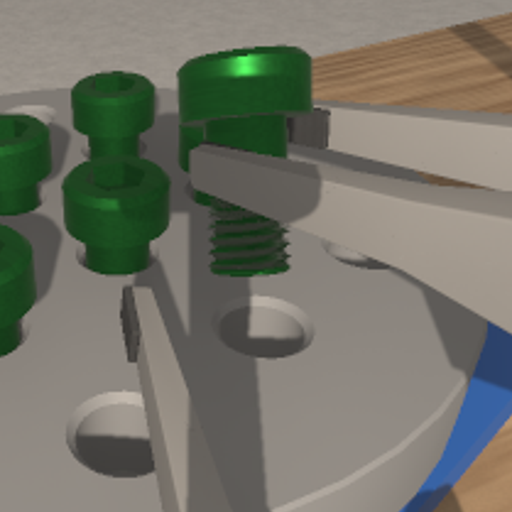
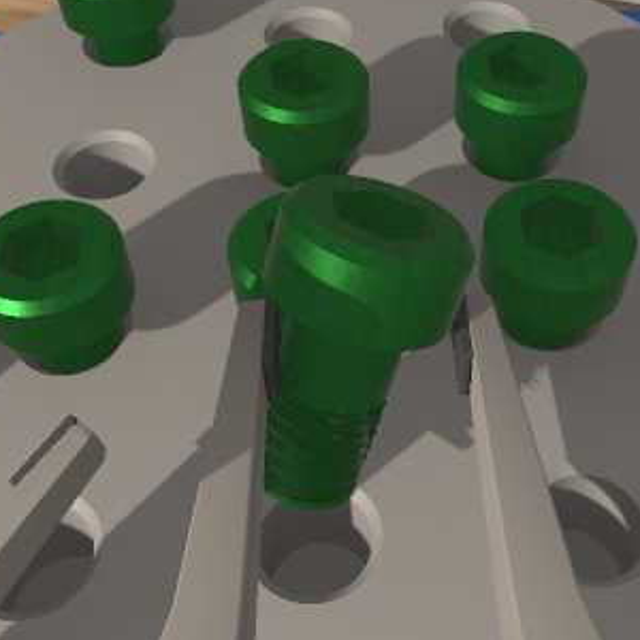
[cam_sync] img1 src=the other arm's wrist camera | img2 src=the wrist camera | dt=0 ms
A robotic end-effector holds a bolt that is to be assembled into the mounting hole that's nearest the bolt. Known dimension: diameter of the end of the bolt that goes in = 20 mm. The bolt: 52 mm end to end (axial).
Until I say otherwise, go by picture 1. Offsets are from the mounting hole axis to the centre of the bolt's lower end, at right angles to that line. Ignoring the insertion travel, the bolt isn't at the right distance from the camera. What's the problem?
It's too far from the camera.

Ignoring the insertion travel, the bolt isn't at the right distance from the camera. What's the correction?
Bring it closer to the camera.

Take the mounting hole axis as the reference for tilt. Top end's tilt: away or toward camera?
away

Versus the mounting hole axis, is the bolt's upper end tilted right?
No

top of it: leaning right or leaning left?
left

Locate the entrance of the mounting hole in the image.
[262, 325]

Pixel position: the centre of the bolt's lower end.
[249, 271]

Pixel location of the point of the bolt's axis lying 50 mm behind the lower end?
[242, 64]

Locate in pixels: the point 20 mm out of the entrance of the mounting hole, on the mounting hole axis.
[270, 260]

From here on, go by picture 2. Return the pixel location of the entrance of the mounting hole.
[314, 536]

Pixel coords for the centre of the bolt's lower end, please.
[301, 473]

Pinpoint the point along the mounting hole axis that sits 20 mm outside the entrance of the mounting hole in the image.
[307, 484]

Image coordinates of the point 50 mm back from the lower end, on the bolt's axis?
[381, 224]

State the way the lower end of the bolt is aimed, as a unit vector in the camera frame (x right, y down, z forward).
[-0.28, 0.85, 0.44]

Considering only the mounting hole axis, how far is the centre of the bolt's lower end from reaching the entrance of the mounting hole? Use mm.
15 mm

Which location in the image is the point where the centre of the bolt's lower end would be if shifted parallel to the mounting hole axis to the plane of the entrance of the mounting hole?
[307, 514]

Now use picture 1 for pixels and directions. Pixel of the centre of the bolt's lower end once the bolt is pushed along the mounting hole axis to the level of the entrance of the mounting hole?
[244, 319]

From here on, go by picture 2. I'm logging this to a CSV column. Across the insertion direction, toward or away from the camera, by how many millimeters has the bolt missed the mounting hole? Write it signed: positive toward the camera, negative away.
-5

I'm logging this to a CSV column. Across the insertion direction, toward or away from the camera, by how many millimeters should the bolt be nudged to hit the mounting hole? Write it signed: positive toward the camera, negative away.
5
